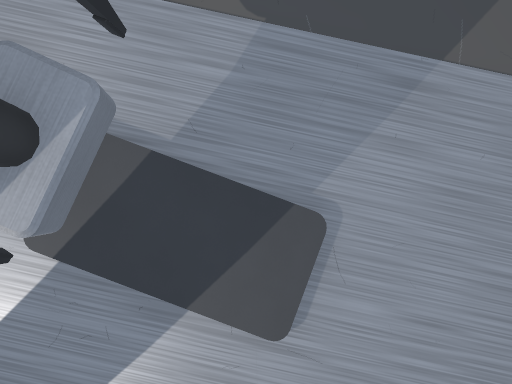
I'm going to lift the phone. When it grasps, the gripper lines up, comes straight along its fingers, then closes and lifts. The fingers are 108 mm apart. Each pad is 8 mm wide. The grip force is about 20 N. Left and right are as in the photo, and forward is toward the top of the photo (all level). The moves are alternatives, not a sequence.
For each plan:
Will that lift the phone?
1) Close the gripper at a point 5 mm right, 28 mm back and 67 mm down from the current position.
Yes.
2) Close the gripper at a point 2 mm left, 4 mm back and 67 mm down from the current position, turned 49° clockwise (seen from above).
No.
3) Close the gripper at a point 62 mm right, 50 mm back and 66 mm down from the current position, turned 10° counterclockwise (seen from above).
Yes.
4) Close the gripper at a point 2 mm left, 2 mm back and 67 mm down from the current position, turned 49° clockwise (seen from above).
No.
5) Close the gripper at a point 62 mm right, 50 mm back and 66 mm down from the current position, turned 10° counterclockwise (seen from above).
Yes.
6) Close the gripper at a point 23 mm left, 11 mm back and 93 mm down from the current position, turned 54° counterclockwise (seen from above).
No.
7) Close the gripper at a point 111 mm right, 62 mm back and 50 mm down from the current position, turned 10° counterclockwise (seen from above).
No.
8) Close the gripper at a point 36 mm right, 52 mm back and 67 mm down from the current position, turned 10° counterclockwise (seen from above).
Yes.
